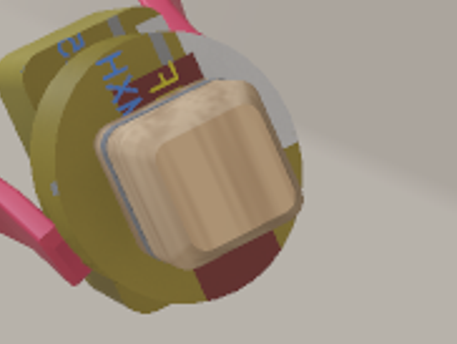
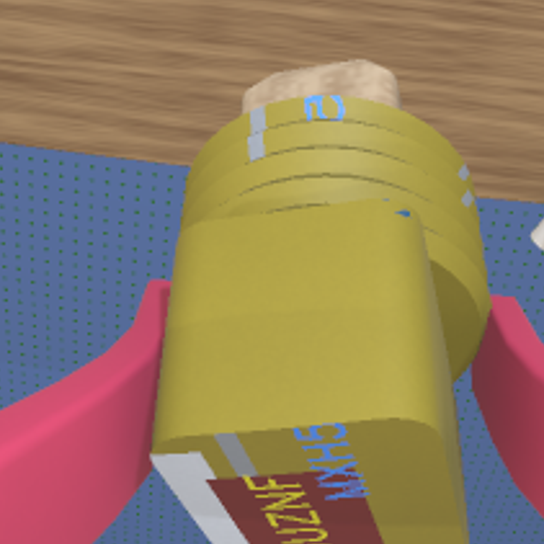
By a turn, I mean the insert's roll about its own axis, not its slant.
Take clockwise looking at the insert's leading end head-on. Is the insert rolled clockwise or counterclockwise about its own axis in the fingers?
Clockwise

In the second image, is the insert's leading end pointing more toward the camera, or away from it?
Away

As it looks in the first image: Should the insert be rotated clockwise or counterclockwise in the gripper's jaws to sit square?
Counterclockwise

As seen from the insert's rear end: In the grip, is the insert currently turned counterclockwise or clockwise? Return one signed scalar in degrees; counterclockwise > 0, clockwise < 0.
+16
